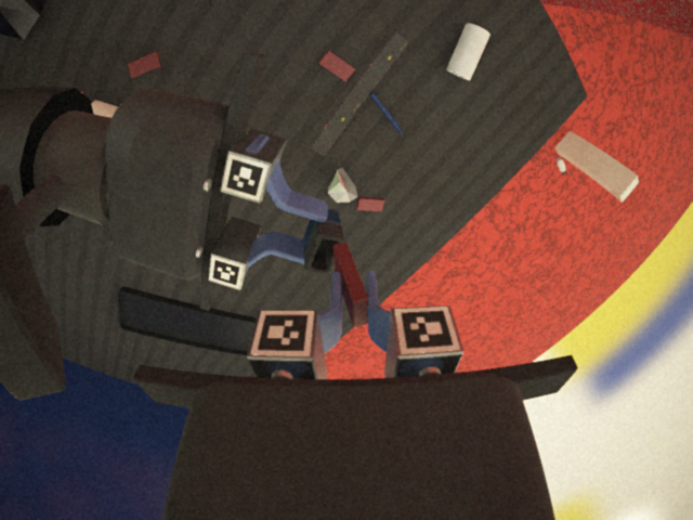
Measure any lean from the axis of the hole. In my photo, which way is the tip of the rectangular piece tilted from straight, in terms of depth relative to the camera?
Toward the camera
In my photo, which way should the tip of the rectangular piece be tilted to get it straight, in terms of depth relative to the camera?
Away from the camera
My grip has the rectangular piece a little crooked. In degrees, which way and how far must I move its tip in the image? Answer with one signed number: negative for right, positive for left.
-5.2°
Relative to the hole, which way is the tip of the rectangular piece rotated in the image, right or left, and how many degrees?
Left, 5.2 degrees
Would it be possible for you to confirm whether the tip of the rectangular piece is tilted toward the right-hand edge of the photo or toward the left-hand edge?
It is tilted toward the left-hand edge.
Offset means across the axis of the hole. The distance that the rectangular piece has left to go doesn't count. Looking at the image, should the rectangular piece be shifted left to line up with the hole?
Yes
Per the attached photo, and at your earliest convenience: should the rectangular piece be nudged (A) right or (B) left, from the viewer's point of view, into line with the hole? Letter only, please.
B
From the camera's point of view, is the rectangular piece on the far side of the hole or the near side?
The near side
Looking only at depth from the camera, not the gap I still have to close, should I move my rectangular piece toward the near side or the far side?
Toward the far side.
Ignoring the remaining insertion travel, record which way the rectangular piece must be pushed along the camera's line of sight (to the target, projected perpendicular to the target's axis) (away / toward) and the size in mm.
Away, 2.7 mm
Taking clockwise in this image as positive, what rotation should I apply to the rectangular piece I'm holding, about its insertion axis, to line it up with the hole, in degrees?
+23.4°
